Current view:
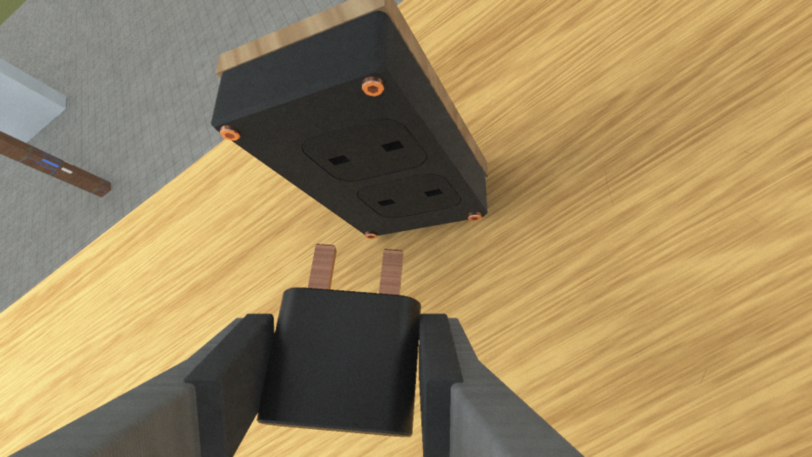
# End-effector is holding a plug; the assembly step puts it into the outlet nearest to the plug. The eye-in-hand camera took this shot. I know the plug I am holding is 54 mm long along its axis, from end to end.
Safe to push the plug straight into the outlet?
Not yet. Tilt the plug's rear end 4.2° right and 2.4° to the far side, pivoting on its leading end. Roll it 25.4° counterclockwise, as seen from its rear end. Then push it straight in.
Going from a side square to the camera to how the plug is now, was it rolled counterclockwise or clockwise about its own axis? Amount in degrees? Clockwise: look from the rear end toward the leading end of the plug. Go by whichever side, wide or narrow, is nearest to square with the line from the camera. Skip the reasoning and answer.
8.1° counterclockwise
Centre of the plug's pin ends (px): [360, 248]
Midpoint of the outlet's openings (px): [365, 153]
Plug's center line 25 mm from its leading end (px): [349, 324]
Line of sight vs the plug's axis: 66.8°
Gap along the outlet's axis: 36 mm
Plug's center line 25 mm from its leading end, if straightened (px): [355, 325]
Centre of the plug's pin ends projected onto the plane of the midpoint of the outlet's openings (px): [365, 153]
